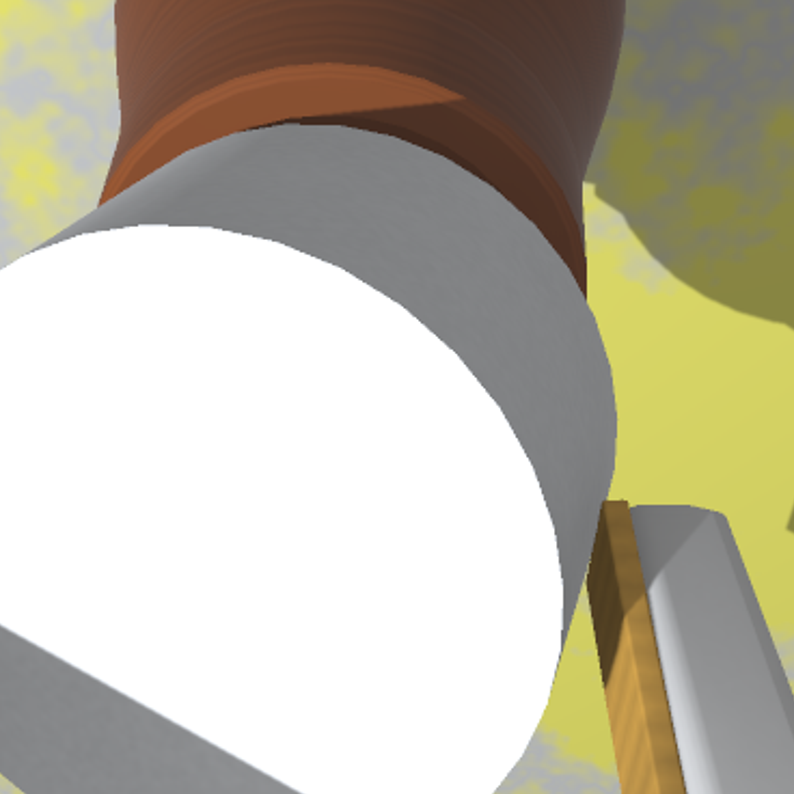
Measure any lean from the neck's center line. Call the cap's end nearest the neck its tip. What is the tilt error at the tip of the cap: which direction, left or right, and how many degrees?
Right, 13°
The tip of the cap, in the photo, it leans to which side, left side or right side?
right
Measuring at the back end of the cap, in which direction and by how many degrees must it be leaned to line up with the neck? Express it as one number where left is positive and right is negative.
-13°
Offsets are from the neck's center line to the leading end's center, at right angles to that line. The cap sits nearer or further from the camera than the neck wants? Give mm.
Further, 4.3 mm.
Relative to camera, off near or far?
Far
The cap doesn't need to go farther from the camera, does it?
No, it doesn't.
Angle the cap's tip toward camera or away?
toward
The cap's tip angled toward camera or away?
away
